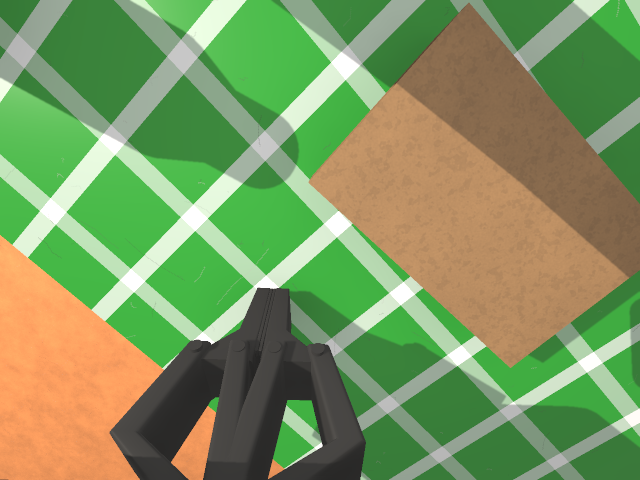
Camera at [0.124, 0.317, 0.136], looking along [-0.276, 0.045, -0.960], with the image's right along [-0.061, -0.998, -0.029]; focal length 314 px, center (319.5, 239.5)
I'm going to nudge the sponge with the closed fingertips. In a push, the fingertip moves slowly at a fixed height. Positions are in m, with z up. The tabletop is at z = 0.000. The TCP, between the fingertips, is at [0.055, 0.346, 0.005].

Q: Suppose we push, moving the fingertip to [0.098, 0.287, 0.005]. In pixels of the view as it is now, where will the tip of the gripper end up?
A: [403, 207]

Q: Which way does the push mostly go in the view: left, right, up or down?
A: right

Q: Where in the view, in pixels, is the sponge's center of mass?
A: [473, 206]

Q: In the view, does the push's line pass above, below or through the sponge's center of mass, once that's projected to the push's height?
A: Above it

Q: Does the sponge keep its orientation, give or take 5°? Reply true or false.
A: false

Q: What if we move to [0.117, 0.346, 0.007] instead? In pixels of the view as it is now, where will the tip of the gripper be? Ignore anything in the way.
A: [258, 169]

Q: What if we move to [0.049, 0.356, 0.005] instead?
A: [253, 318]
